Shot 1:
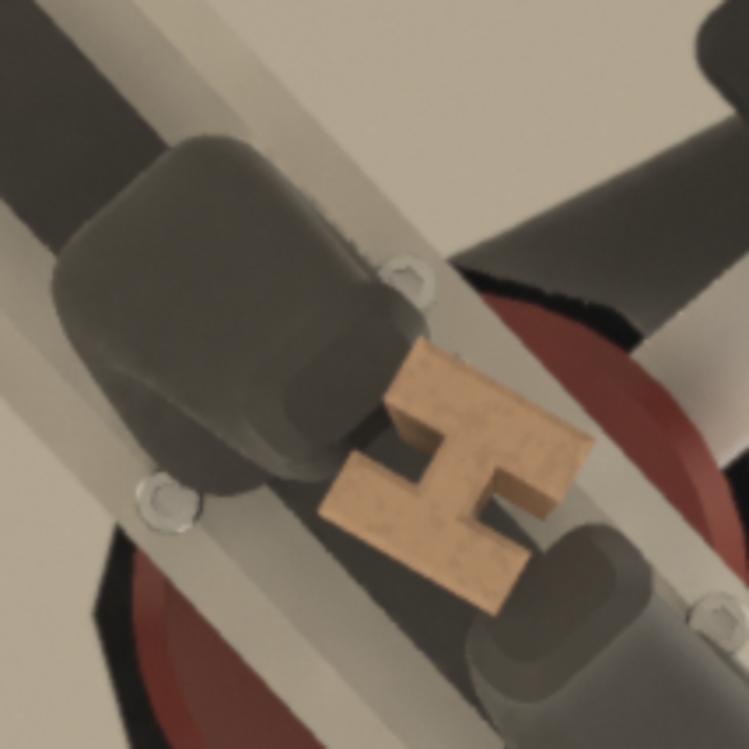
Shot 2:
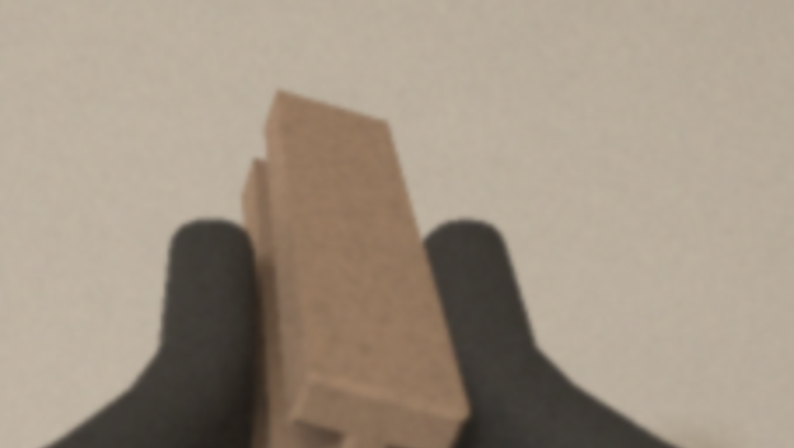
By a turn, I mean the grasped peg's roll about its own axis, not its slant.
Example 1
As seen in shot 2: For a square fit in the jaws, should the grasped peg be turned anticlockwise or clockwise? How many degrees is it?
17° anticlockwise
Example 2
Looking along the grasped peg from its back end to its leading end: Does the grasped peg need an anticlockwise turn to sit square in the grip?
yes
